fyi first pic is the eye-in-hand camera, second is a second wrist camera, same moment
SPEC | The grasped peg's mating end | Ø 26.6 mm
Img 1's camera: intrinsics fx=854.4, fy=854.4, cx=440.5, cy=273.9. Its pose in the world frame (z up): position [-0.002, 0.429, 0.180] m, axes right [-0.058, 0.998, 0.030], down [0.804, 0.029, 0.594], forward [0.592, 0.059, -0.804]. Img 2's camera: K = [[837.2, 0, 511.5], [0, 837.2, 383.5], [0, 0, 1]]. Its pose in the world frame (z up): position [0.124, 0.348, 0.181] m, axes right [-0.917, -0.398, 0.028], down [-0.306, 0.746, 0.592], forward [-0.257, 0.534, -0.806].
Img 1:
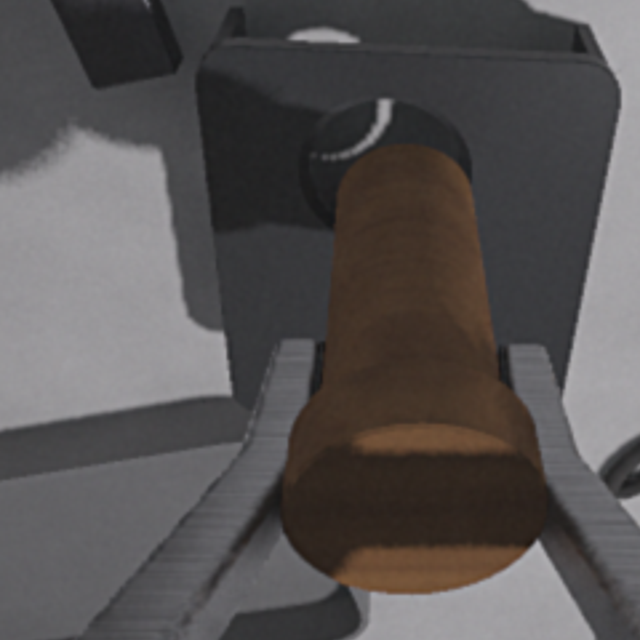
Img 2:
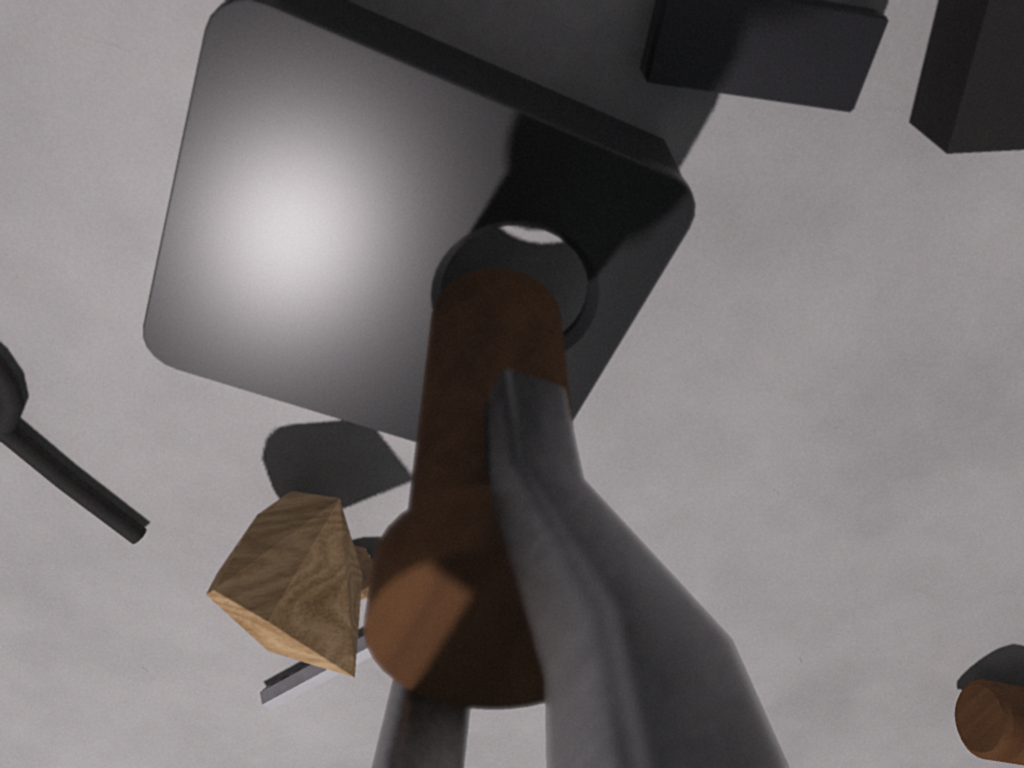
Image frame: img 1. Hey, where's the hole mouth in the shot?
(385, 175)

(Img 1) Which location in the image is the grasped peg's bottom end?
(404, 198)

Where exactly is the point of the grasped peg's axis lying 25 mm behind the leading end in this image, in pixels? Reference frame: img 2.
(495, 395)

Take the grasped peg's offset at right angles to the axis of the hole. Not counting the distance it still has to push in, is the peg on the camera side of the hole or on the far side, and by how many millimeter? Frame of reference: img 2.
On the far side, 2 mm.

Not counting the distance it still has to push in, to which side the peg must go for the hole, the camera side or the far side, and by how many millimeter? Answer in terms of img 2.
To the camera side, 2 mm.

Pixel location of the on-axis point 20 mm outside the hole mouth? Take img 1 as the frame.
(383, 230)

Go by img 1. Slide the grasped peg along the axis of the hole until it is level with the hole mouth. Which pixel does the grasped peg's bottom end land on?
(404, 187)

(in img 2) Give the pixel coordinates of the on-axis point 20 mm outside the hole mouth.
(518, 352)

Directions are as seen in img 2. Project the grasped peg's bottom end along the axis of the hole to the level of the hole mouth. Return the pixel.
(496, 309)

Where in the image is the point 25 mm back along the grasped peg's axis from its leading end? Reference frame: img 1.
(407, 273)

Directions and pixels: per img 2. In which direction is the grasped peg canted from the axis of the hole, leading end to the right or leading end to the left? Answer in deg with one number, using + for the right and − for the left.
+1.0

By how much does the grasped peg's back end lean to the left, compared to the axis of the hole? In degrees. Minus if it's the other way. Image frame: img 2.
+1.0

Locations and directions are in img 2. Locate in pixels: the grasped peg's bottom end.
(496, 319)

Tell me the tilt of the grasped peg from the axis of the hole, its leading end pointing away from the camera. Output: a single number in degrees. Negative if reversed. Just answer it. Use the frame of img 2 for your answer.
-1.0

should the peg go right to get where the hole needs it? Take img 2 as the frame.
yes

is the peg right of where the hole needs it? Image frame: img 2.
no

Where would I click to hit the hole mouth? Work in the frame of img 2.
(515, 298)
